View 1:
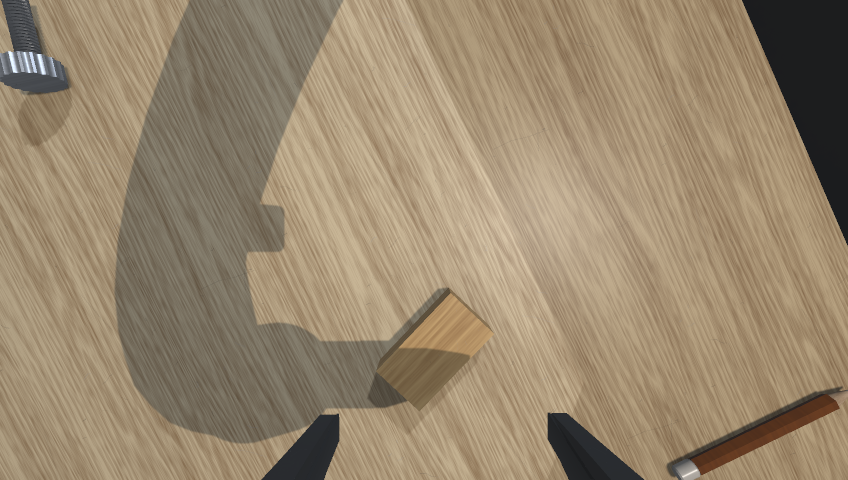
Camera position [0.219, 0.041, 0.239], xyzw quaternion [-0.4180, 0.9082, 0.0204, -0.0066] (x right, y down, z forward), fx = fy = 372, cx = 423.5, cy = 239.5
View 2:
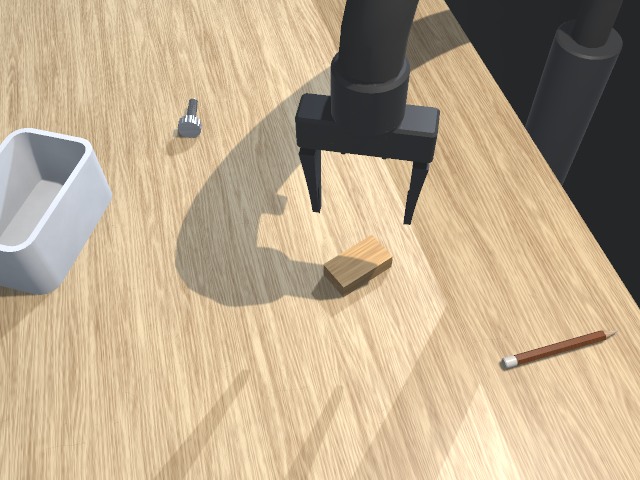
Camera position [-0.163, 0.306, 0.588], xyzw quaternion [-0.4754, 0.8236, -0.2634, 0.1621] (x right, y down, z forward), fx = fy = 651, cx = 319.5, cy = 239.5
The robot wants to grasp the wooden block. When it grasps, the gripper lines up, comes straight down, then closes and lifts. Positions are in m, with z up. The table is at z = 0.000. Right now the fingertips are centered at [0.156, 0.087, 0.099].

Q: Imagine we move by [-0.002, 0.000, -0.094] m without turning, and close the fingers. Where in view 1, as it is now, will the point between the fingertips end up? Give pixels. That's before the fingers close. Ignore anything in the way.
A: [437, 348]

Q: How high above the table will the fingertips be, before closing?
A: 0.005 m

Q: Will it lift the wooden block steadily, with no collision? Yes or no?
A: Yes

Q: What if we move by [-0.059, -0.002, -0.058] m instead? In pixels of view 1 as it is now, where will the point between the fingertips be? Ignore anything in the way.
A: [511, 447]

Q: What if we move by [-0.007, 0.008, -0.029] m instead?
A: [437, 414]
